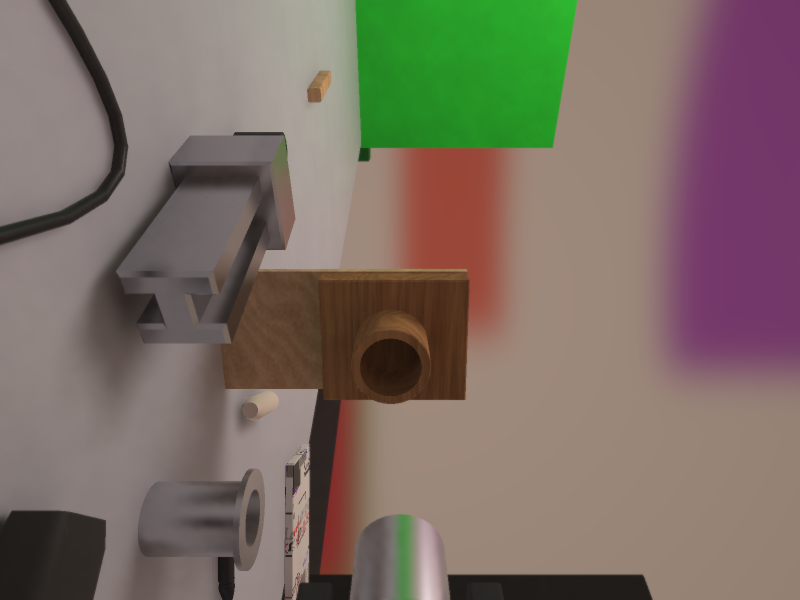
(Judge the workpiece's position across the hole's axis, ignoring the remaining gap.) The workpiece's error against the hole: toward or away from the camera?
Away
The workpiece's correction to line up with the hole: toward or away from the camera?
Toward
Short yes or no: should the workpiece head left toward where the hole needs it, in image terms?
Yes
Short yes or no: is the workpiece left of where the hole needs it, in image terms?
No
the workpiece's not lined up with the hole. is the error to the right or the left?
to the right
